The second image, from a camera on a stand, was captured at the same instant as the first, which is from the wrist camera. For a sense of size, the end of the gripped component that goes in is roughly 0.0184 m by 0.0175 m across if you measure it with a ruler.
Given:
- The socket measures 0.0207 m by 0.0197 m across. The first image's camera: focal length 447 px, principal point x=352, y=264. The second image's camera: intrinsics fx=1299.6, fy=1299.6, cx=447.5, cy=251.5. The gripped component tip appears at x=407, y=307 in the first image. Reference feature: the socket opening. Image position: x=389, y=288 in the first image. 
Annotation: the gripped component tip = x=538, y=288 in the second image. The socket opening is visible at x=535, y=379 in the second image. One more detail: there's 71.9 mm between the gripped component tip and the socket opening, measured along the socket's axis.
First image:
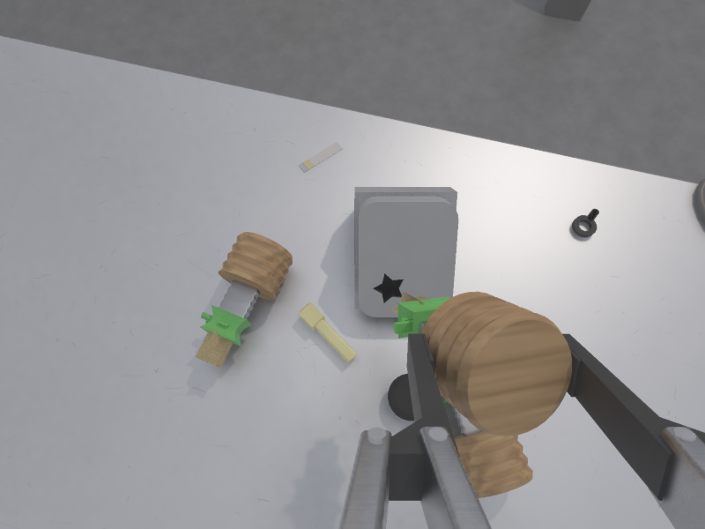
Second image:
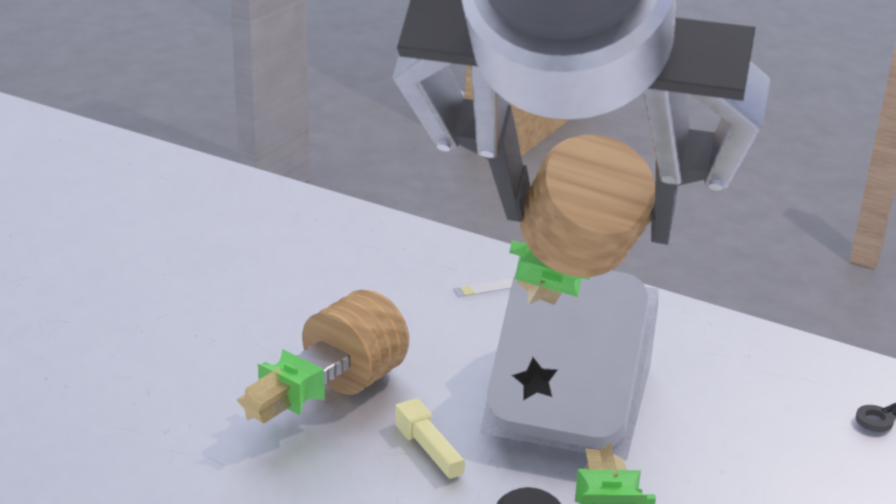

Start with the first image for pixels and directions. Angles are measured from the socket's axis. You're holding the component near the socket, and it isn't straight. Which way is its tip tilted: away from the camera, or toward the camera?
away
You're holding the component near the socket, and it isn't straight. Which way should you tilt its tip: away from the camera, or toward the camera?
toward
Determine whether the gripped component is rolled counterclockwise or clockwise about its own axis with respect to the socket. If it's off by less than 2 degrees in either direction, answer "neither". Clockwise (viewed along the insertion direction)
neither
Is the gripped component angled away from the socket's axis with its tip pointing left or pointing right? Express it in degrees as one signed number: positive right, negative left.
-19
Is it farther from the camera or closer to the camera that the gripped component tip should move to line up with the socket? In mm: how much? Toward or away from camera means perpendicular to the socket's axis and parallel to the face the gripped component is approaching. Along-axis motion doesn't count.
16.3 mm farther
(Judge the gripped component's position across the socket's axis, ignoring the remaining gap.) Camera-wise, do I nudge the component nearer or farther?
farther
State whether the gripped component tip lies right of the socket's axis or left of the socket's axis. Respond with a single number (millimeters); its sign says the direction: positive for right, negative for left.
+7.8
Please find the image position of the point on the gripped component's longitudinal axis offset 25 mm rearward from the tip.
x=430, y=321
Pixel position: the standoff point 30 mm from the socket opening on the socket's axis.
x=393, y=306
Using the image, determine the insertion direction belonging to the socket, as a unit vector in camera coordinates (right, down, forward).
[0.00, -0.31, 0.95]
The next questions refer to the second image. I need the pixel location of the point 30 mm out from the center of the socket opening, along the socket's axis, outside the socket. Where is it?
x=530, y=359
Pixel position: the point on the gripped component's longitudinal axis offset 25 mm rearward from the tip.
x=554, y=262
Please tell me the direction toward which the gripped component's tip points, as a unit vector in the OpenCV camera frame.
[-0.19, 0.44, 0.88]
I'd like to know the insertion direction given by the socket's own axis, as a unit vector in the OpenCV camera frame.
[0.14, 0.39, 0.91]
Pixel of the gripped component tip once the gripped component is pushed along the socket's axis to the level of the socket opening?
x=550, y=345
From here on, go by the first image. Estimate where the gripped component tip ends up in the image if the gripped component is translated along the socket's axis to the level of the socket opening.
x=395, y=263
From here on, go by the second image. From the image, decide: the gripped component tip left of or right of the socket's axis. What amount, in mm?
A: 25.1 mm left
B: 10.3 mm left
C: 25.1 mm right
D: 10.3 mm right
D
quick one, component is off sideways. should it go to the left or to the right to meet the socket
to the left
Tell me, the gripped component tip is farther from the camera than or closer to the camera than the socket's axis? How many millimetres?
14.8 mm farther
